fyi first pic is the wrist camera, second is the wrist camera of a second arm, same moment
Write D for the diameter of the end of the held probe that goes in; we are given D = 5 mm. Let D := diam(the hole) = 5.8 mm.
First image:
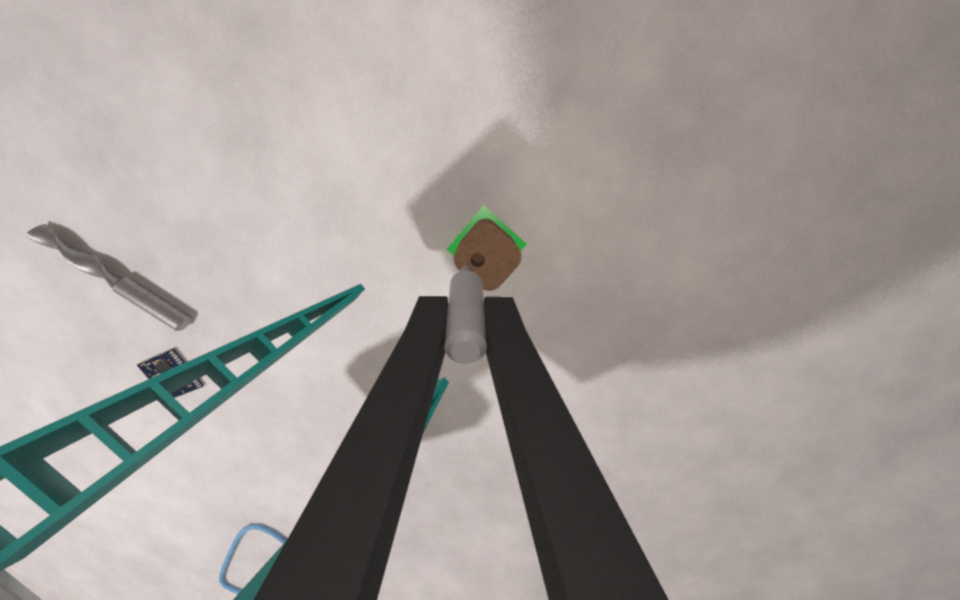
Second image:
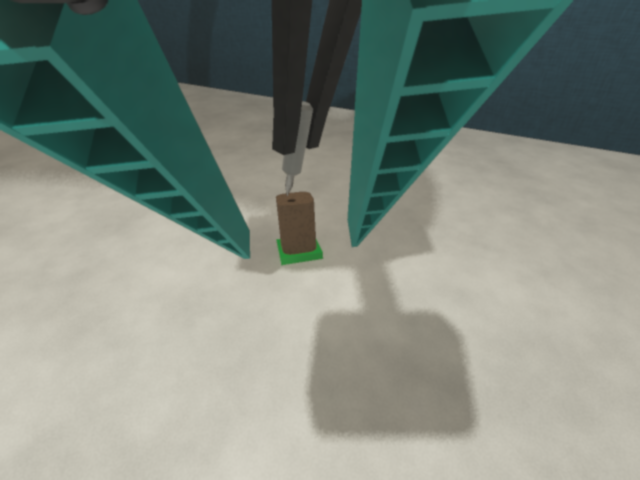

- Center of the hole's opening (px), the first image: (477, 260)
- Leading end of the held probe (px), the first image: (466, 263)
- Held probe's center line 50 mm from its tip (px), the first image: (465, 337)
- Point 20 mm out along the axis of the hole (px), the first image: (476, 269)
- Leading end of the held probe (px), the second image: (287, 195)
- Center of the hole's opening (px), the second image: (291, 200)
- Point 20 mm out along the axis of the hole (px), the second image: (289, 170)
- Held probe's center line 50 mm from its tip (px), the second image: (300, 116)
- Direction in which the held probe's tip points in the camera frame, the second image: [-0.21, 0.79, 0.57]
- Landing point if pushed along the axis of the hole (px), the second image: (287, 202)
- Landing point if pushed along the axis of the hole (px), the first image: (466, 261)

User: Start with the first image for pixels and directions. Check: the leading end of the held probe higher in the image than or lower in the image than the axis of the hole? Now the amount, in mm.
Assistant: Lower, 1 mm

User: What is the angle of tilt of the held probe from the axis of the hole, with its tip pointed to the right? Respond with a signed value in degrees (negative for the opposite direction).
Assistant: -2

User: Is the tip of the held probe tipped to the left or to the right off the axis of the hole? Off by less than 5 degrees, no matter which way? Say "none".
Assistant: none

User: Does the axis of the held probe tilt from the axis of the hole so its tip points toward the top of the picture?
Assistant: Yes

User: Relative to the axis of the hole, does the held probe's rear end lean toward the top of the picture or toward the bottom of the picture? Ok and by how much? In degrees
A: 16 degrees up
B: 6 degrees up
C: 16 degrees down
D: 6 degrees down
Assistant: C

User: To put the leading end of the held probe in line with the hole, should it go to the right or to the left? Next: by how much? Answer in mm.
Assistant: Right, 5 mm

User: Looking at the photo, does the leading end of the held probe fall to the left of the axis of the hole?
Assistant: Yes
